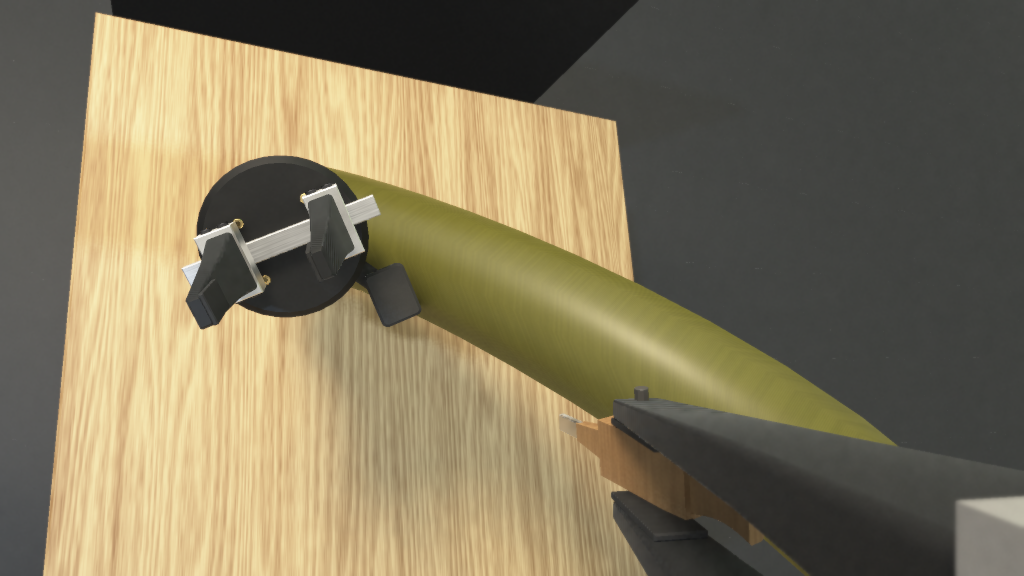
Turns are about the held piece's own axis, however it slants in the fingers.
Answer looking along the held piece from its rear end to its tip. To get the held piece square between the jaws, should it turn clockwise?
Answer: yes

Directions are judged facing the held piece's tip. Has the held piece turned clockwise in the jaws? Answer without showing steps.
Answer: yes
